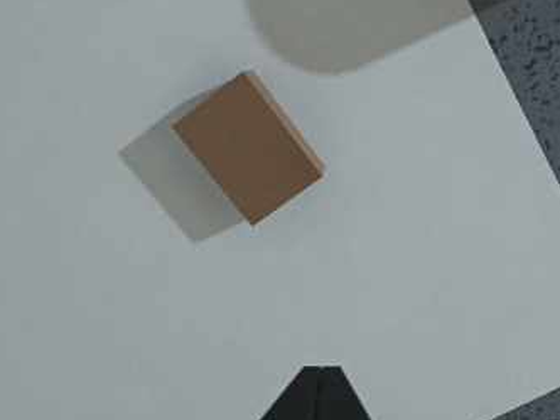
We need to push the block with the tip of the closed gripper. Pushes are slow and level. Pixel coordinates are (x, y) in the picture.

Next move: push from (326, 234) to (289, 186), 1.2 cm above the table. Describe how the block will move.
It slides along with almost no turn.
